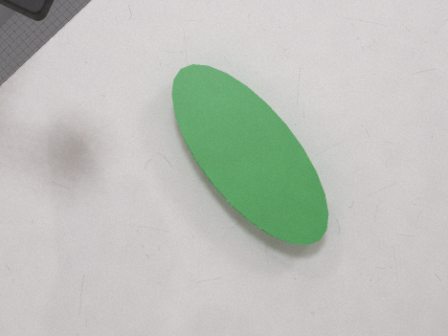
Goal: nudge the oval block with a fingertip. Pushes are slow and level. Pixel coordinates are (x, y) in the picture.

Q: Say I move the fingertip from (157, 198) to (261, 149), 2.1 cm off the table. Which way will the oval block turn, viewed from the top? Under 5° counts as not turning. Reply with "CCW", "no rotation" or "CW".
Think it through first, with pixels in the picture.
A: In the picture, it goes mostly right.
The center of mass is at (248, 155).
The push's line passes through the center of mass.
Pushing right, through the center of mass, slides it with almost no turn.
Answer: no rotation
